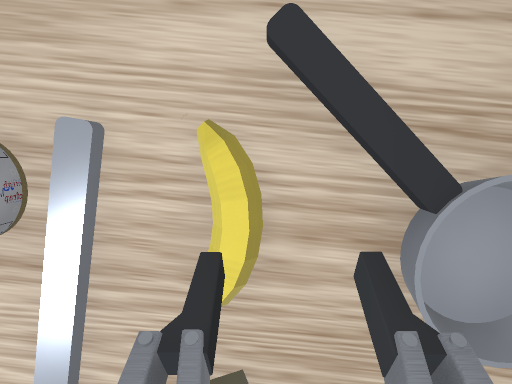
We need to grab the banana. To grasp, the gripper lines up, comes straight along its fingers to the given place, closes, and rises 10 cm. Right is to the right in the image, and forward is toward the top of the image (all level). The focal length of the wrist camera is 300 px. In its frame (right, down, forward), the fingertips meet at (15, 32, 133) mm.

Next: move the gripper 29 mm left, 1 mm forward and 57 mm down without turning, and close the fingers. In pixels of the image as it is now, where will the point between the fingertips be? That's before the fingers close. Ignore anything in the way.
(237, 229)

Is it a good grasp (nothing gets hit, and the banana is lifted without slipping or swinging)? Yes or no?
Yes

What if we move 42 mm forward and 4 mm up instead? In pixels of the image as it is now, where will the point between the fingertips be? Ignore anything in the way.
(291, 170)

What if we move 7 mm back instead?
(289, 278)

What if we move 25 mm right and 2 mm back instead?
(346, 270)

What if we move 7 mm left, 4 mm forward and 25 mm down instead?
(272, 240)

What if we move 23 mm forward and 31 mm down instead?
(285, 202)

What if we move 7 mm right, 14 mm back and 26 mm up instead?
(313, 328)

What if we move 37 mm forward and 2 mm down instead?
(290, 182)

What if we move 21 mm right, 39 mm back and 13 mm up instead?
(342, 366)
